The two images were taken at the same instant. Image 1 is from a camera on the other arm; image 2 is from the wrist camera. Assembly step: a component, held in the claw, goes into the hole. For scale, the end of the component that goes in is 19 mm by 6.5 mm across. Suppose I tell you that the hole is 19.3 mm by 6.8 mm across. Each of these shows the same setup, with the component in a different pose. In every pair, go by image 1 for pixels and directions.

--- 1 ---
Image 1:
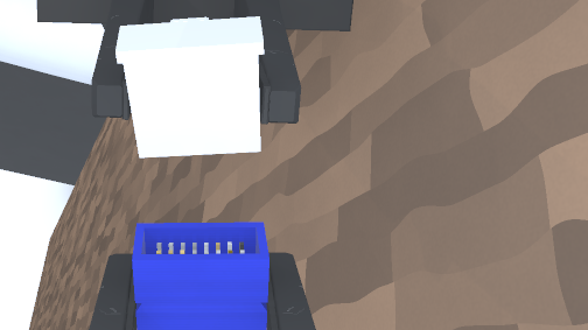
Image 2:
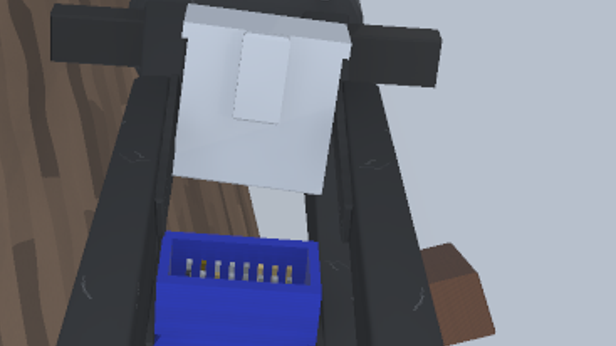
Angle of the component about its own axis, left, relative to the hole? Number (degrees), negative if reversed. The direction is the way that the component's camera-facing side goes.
+1

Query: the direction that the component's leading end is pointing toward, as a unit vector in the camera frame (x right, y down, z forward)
[0.10, 0.80, 0.59]

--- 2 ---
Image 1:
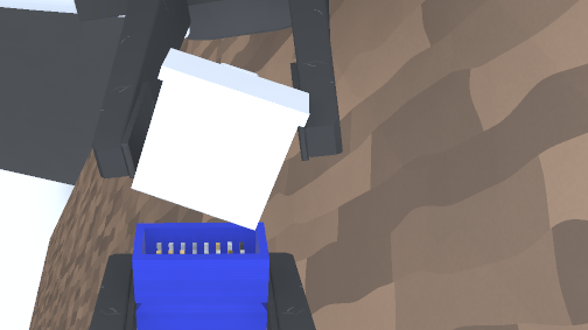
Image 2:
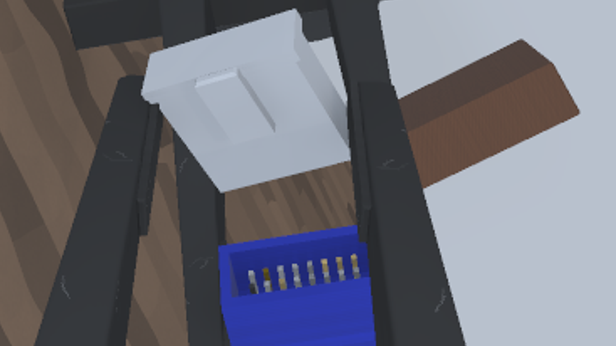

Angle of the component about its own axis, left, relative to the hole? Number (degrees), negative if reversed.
+9

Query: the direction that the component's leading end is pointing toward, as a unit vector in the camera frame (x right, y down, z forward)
[-0.27, 0.86, 0.43]
